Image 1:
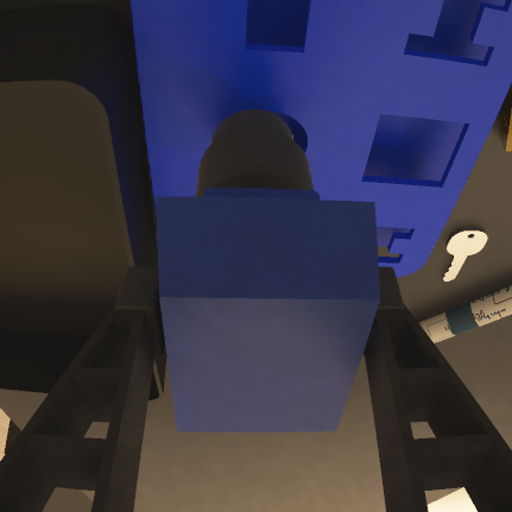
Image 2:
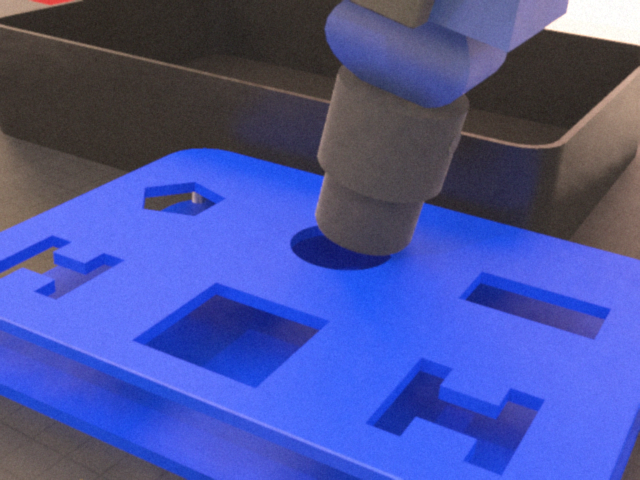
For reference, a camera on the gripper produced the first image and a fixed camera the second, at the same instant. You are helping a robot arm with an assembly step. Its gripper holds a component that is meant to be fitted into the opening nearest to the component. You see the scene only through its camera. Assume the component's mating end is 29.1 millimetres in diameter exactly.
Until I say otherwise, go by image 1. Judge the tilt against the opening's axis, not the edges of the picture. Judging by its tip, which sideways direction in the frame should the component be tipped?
Right

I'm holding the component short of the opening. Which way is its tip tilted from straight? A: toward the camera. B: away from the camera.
B

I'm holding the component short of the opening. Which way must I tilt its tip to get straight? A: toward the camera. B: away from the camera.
A

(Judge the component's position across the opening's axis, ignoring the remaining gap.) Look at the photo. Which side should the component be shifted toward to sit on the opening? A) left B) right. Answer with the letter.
B

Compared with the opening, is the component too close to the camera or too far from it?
Too close

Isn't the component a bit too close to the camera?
Yes
